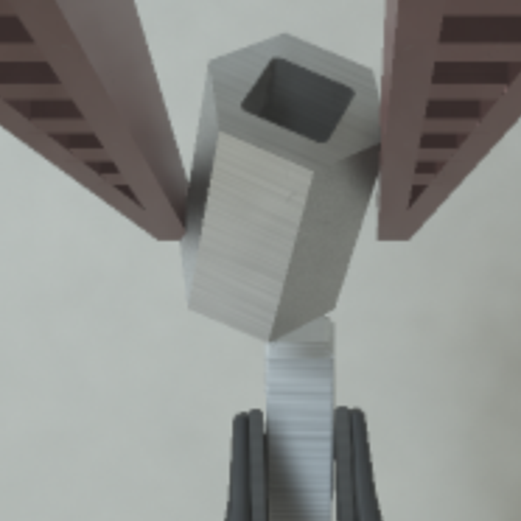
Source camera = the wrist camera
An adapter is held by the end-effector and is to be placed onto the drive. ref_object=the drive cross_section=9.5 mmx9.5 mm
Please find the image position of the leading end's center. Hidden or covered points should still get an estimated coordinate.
(256, 277)
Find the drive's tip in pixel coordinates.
(300, 329)
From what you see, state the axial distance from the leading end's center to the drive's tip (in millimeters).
14 mm
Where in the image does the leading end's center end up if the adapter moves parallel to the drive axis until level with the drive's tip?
(258, 369)
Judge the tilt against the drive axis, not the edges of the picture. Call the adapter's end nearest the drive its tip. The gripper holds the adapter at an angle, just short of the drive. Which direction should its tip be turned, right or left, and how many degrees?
Right, 10.0 degrees
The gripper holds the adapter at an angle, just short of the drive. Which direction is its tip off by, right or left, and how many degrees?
Left, 10.0 degrees
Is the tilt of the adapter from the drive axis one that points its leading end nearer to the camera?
no
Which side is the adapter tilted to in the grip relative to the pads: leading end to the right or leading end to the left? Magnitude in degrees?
left, 12.2°
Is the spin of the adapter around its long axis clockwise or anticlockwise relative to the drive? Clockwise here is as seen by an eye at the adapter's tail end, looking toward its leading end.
clockwise
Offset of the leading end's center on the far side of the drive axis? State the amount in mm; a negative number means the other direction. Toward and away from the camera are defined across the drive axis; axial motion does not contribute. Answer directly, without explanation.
-10
